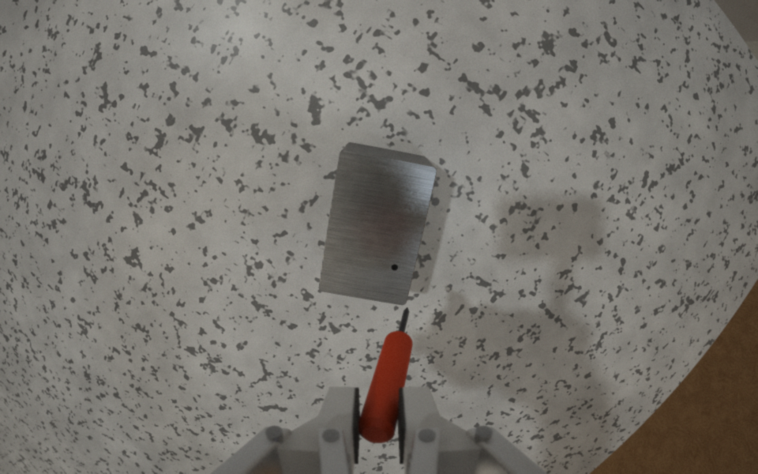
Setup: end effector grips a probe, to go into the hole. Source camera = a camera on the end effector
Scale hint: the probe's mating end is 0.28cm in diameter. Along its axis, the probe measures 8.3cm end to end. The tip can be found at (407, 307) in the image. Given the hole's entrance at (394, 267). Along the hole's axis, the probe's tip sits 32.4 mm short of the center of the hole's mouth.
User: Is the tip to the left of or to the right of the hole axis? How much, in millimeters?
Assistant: right, 4.1 mm
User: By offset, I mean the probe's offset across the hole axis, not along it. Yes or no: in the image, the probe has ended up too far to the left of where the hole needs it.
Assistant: No
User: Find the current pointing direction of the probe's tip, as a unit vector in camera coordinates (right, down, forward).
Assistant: [0.18, -0.31, 0.93]
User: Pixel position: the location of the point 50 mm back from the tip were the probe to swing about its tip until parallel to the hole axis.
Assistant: (415, 372)
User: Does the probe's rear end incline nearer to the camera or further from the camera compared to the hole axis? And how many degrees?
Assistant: nearer, 1°
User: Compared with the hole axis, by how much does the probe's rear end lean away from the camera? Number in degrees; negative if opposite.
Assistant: -1
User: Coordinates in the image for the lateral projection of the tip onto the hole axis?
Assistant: (397, 294)
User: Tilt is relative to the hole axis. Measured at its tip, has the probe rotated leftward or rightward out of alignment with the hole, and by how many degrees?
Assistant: Rightward, 10°
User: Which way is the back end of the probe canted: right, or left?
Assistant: It's canted left.
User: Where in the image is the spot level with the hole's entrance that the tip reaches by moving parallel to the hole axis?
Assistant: (403, 279)
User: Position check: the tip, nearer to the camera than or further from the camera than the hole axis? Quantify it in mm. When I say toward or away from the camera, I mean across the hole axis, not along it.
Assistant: further, 7.4 mm
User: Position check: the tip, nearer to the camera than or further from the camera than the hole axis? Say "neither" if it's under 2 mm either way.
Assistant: further
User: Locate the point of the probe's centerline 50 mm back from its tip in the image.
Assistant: (391, 371)
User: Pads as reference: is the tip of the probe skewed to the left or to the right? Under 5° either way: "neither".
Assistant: right
